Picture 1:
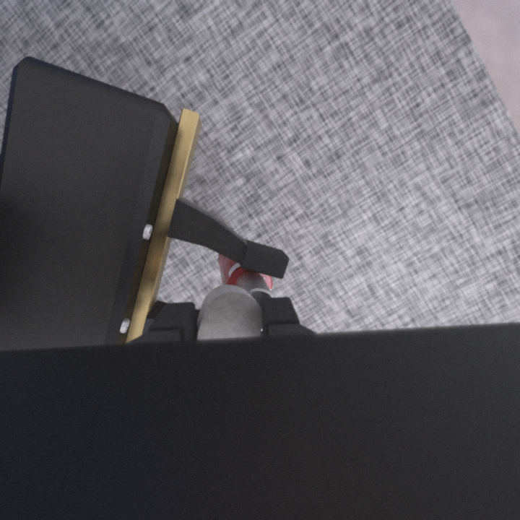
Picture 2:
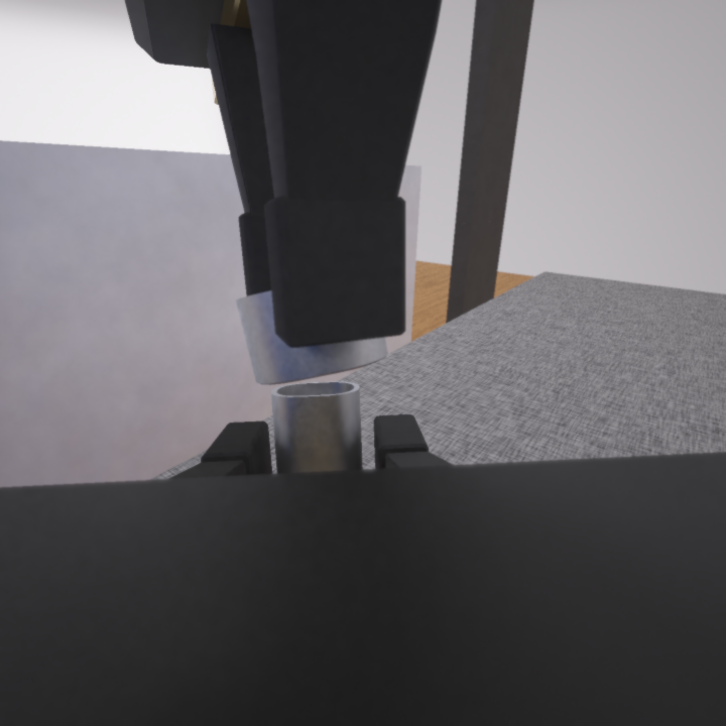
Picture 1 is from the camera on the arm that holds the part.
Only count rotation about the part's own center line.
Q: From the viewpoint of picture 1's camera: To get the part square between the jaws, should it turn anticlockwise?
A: yes

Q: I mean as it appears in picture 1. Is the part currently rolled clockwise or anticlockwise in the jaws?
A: clockwise

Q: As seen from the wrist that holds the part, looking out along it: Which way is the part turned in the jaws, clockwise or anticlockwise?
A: clockwise
